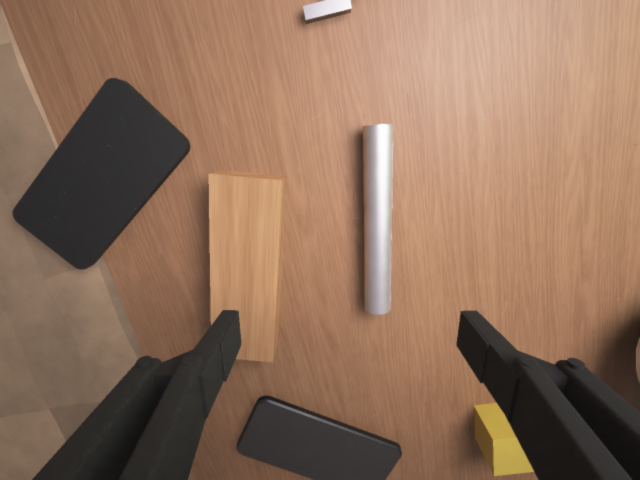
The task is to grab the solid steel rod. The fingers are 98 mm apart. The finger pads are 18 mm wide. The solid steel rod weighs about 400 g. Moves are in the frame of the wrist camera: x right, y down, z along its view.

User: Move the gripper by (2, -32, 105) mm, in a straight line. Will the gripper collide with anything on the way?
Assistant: Yes

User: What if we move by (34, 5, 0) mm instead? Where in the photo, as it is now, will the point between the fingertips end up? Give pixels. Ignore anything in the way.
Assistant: (424, 339)

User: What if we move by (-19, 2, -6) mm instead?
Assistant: (305, 335)

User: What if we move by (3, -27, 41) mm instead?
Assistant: (347, 261)

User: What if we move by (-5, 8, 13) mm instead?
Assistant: (335, 337)
